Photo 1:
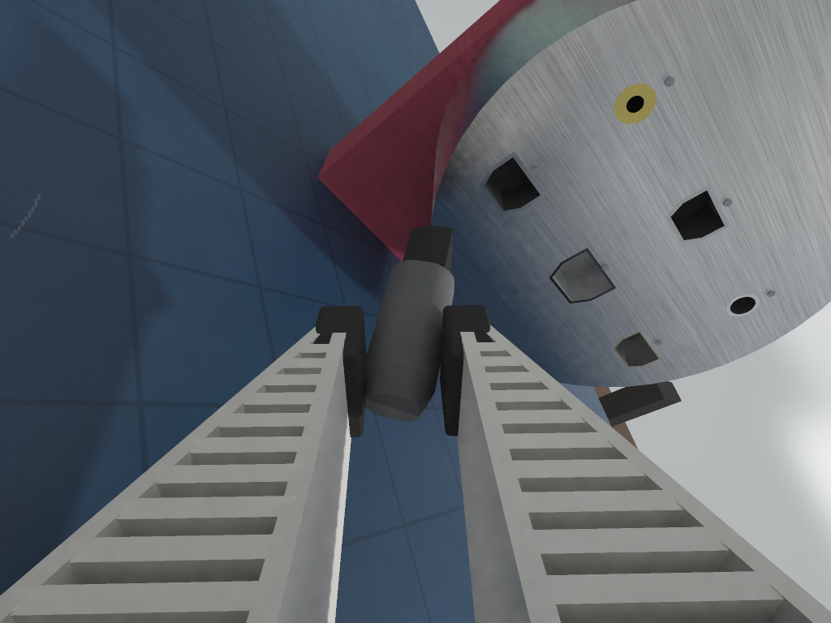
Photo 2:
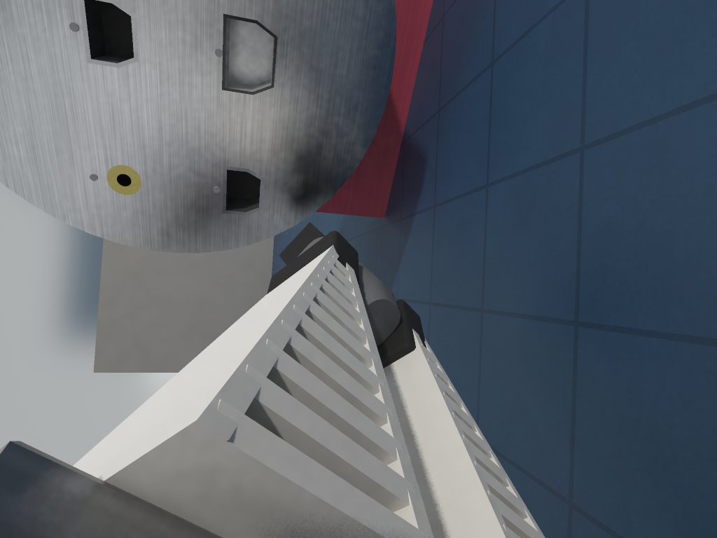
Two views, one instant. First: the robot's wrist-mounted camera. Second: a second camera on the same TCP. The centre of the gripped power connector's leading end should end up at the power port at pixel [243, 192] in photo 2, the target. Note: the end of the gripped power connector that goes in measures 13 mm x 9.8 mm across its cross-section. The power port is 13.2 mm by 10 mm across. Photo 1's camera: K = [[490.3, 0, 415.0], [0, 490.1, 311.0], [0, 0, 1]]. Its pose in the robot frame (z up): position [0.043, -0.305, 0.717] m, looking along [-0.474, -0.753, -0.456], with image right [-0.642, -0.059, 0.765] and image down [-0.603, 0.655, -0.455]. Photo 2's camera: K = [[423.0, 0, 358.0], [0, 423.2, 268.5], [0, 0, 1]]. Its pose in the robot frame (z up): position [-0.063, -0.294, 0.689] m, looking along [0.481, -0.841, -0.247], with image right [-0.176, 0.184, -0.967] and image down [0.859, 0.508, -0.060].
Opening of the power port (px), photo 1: (510, 187)
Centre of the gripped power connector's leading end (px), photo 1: (432, 244)
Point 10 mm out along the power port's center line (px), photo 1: (513, 206)
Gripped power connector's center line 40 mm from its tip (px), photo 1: (396, 393)
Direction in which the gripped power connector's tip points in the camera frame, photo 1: [0.19, -0.81, 0.56]
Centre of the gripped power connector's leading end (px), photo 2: (305, 247)
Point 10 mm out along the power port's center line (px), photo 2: (241, 204)
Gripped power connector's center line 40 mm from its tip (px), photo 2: (369, 317)
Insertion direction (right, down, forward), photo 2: [-0.18, -0.51, 0.84]
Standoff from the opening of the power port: 0.0188 m
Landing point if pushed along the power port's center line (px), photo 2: (300, 221)
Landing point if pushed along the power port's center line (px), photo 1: (434, 205)

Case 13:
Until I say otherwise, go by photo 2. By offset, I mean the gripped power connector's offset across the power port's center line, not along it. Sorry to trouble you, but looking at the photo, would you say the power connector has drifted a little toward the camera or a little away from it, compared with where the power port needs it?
away

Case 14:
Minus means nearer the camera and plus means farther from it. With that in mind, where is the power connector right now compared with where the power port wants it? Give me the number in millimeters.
+10.1 mm

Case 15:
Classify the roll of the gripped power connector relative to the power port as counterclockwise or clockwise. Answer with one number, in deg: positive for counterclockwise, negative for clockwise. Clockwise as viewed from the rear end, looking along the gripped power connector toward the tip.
-40.2

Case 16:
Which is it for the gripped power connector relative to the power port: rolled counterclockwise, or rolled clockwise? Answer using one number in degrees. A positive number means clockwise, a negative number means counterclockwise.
40.2

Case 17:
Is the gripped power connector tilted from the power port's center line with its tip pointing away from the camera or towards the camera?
Away

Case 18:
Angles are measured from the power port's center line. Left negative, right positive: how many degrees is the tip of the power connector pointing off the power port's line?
-15.9°

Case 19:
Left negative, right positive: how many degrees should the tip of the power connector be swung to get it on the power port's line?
15.9°

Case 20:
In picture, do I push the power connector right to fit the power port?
No

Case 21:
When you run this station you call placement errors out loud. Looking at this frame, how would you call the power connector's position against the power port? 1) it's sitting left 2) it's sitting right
2

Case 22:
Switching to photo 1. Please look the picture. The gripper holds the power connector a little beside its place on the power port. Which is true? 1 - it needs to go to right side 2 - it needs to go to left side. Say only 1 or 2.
1

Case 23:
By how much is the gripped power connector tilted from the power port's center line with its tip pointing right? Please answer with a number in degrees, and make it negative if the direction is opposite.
9.7

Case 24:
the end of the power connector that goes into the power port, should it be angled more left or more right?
left
